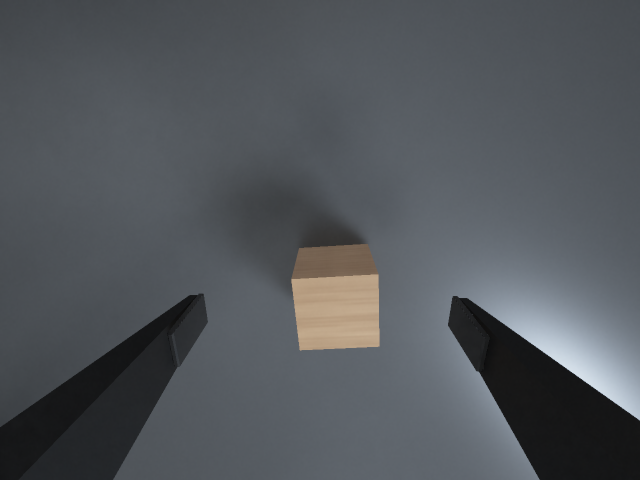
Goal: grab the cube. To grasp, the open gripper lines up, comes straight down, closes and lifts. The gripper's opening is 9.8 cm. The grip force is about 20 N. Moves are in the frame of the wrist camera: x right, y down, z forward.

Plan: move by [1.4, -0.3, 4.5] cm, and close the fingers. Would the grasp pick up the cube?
Yes.

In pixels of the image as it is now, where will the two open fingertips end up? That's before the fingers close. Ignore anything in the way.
[262, 284] and [439, 286]

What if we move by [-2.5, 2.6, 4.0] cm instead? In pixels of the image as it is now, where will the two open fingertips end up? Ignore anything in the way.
[186, 339] and [369, 342]

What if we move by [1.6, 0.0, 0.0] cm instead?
[244, 307] and [488, 310]

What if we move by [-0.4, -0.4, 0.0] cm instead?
[197, 296] and [440, 299]
